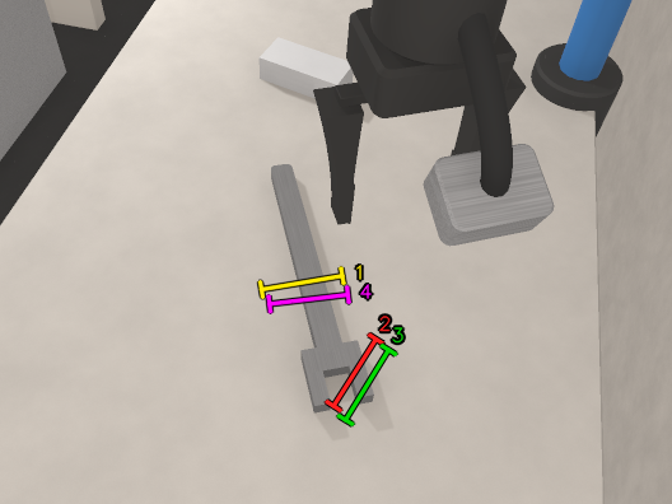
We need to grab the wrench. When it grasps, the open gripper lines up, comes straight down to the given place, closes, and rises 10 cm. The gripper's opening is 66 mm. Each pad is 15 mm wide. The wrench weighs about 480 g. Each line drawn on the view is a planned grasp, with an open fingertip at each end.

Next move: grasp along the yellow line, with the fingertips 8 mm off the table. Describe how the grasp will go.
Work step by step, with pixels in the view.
Open fingertips: (261, 289) and (342, 275)
Way in: clear.
The fingers overlap it by 4 mm from their tips.
Width at the pads: 19 mm
Once gripped, the pads press on it head-on.
Weight: about 480 g
Center of mass: (311, 282), 0 mm horizontally from the middle of where it's gripped
The pads can hold that.
Answer: It's held firmly, and lifts cleanly.
